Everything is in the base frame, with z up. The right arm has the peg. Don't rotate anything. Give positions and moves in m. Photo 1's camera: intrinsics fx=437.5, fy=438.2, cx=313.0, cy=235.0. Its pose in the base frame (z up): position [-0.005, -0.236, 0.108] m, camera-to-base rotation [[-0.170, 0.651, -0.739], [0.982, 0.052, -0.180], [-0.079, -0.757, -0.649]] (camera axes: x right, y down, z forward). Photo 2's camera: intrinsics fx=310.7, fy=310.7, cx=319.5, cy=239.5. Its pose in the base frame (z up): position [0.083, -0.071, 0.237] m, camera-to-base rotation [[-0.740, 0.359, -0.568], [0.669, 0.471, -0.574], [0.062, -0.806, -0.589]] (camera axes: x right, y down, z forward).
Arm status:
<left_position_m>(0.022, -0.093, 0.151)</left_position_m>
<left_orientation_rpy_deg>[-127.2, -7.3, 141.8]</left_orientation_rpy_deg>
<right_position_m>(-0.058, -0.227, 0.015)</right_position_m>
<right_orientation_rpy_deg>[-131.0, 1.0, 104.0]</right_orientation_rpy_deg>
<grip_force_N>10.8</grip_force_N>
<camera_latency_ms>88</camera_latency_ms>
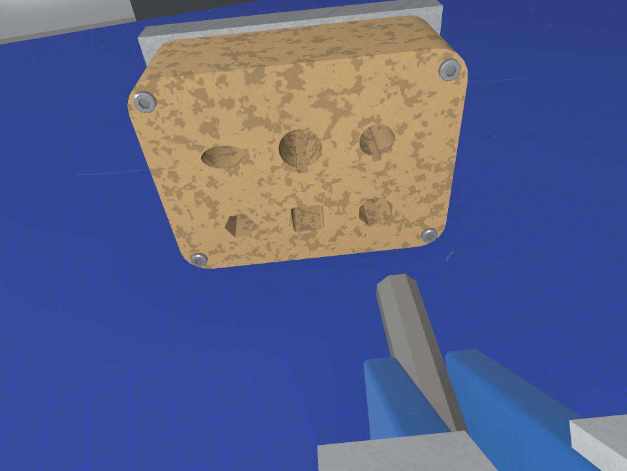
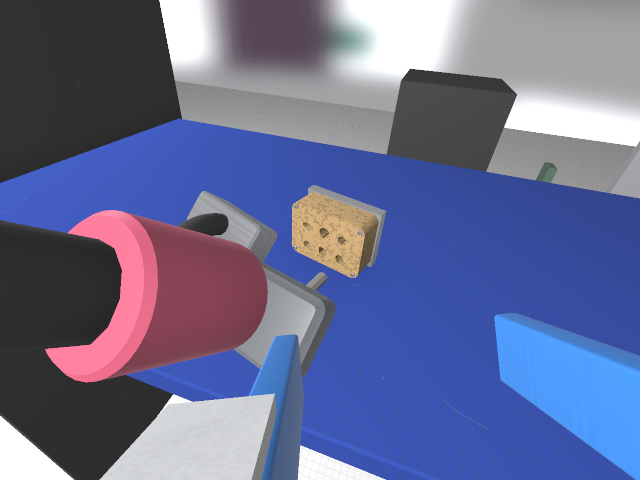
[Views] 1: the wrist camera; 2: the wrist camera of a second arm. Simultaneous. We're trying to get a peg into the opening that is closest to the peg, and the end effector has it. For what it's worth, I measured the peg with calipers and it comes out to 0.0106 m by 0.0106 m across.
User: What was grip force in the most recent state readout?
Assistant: 10.8 N
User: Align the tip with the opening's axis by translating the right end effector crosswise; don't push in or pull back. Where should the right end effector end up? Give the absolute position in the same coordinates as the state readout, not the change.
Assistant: (-0.058, -0.227, 0.017)
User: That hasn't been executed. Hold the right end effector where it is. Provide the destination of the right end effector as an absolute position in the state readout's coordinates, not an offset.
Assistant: (-0.058, -0.227, 0.015)
